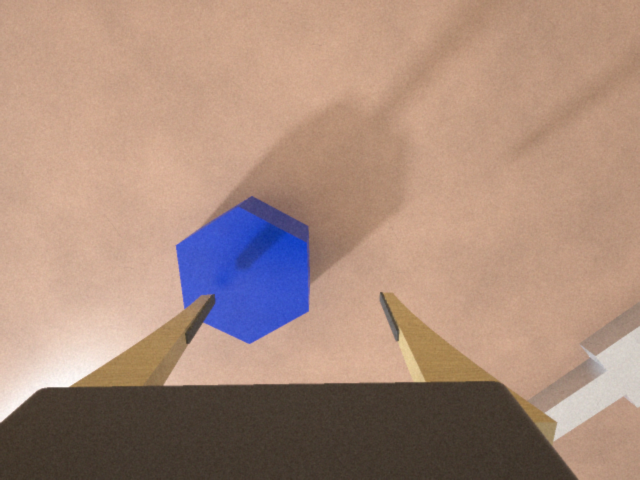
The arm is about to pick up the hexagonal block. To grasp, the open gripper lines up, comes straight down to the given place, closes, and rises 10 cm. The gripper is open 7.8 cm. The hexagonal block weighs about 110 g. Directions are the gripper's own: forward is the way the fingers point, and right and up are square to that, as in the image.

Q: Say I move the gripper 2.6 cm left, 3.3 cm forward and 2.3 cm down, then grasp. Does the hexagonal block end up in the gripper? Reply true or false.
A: false

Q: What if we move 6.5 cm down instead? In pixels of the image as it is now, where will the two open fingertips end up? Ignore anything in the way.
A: [226, 412] and [375, 409]

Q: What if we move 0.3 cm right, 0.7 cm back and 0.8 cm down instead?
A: [220, 320] and [388, 318]
